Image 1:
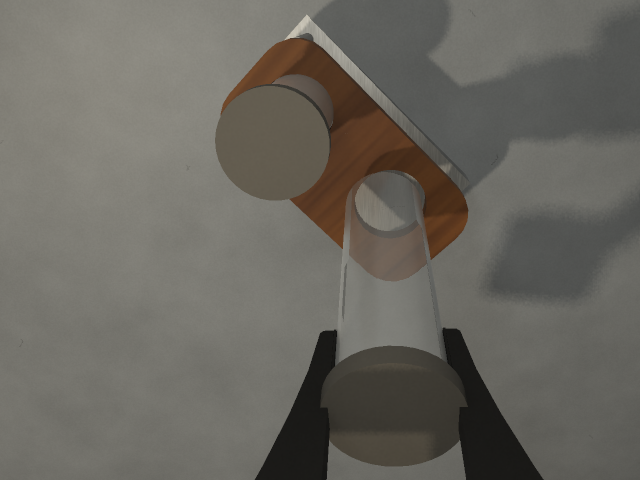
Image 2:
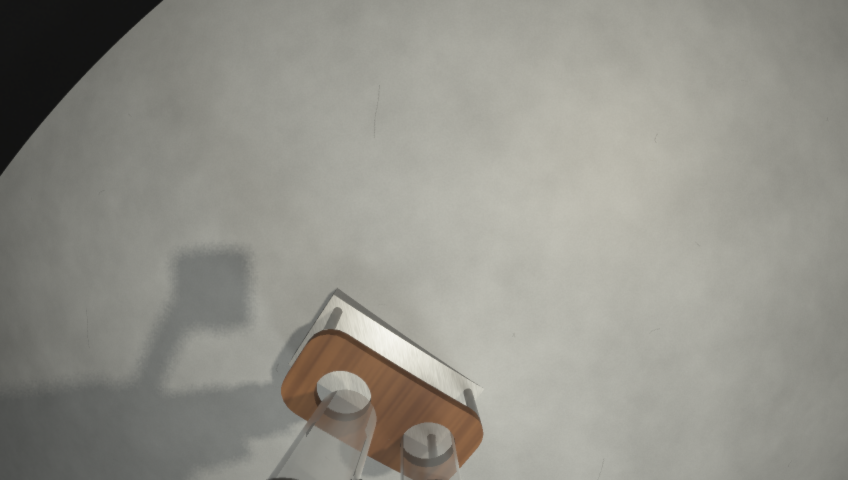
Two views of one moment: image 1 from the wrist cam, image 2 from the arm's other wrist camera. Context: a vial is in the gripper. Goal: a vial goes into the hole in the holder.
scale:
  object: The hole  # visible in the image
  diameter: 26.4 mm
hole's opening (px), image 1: (390,204)
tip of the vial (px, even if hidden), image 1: (383,205)
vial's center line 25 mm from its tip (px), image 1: (385,243)
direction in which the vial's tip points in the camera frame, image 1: [0.06, -0.52, 0.85]
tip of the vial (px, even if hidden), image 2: (347,416)
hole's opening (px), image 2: (342,396)
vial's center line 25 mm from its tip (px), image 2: (336,438)
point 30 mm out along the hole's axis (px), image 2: (333,430)
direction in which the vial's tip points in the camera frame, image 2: [0.00, 0.01, 1.00]
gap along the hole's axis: 12.5 mm
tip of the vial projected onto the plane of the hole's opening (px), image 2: (350,403)
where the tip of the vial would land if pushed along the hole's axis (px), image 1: (382,194)
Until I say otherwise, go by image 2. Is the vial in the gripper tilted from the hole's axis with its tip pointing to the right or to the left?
right
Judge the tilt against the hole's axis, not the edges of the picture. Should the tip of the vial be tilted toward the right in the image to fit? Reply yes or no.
no
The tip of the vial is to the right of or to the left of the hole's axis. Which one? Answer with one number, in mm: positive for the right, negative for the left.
4.2
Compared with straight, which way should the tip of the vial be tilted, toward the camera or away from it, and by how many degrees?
Toward the camera, 8.7°
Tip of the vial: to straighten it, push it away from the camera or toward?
Toward
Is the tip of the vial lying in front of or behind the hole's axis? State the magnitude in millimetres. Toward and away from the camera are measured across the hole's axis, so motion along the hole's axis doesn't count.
2.4 mm behind
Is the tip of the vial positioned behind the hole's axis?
yes
